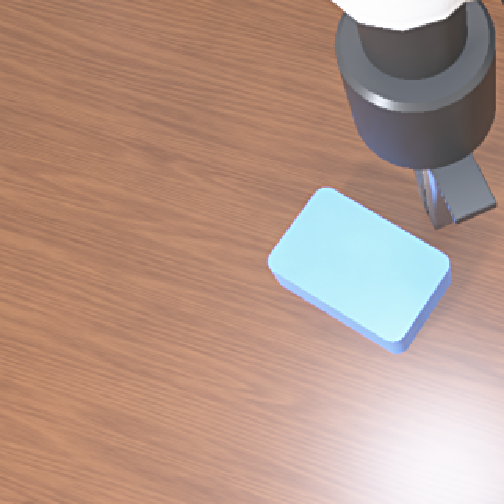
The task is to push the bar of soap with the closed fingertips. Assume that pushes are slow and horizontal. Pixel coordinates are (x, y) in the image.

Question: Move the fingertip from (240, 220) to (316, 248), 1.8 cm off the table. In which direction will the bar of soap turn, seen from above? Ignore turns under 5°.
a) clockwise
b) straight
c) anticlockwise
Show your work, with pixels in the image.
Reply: In the image, it goes mostly right.
The center of mass is at (361, 270). Projected to the push's height, it's at (360, 266).
The push's line passes through the center of mass.
Pushing right, through the center of mass, slides it with almost no turn.
Answer: b
